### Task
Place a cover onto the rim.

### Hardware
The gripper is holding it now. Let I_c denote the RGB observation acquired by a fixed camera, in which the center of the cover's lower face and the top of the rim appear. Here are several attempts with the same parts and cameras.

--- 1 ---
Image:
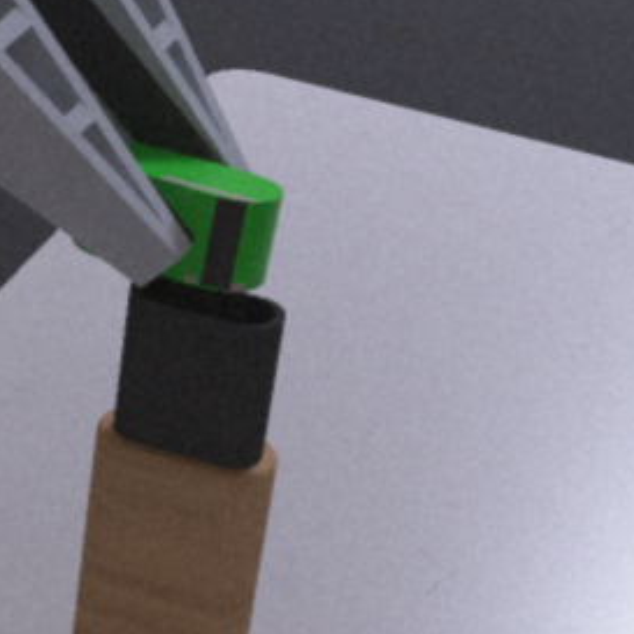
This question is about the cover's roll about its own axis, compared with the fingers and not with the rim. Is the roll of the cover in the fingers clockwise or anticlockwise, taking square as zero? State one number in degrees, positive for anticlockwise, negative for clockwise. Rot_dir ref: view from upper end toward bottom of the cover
-0.1
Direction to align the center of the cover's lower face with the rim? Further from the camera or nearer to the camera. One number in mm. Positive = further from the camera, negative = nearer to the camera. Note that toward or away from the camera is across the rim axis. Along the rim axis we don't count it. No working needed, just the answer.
-2.8
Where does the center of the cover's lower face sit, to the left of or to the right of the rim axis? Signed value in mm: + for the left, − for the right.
+5.9
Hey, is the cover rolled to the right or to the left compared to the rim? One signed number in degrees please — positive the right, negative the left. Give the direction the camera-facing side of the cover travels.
0.0
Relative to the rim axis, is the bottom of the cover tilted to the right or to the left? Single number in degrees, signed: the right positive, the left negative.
-3.4
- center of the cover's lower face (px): (167, 260)
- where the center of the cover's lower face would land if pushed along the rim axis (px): (164, 283)

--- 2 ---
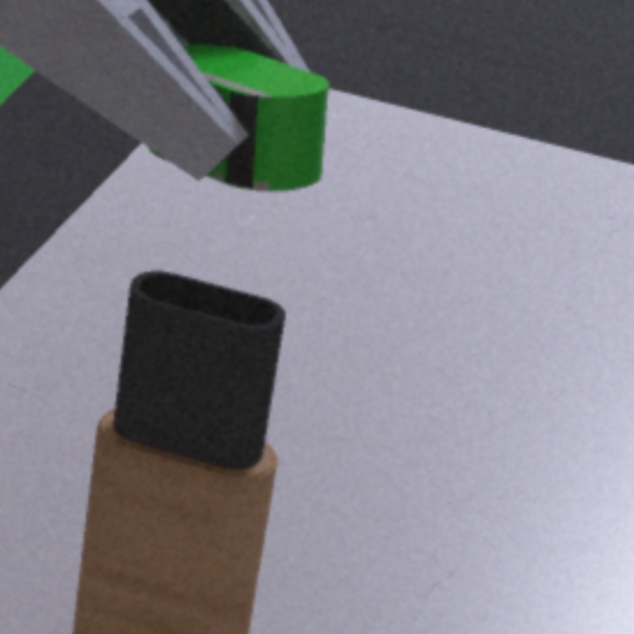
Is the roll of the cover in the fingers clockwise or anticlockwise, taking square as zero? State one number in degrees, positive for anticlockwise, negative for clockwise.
-31.4
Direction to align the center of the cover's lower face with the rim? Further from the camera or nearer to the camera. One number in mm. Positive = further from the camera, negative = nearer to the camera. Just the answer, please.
-6.3
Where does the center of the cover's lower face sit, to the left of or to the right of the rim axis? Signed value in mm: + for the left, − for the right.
-0.8
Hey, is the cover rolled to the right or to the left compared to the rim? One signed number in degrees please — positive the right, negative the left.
-31.4
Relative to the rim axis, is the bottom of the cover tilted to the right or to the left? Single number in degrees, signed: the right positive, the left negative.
+4.7
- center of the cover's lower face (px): (233, 163)
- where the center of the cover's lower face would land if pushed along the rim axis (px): (217, 278)

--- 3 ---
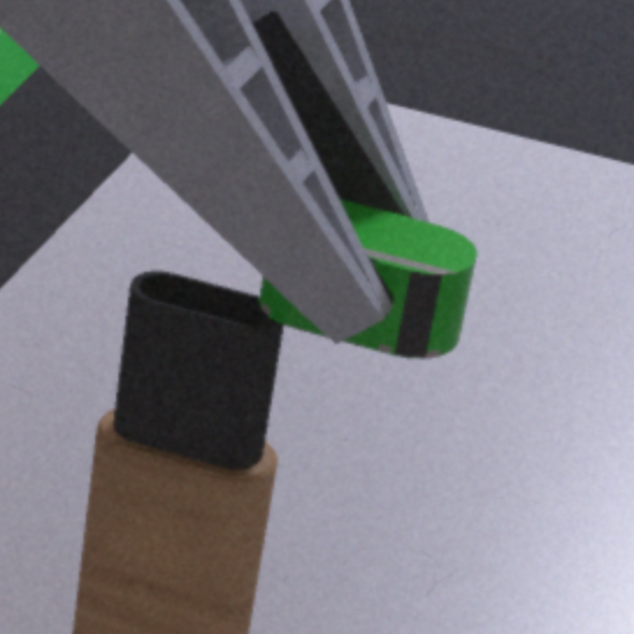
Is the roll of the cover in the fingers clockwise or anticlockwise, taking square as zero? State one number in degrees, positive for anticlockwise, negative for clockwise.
-0.2
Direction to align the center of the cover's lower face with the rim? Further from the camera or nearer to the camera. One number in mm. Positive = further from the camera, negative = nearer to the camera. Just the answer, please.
+4.0
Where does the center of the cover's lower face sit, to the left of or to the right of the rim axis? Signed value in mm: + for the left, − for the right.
-19.9
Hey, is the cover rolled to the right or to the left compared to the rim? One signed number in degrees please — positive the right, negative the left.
0.0
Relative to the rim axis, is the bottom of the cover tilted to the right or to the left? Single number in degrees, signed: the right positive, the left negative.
0.0
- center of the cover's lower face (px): (358, 319)
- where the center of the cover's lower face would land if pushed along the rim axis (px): (355, 337)
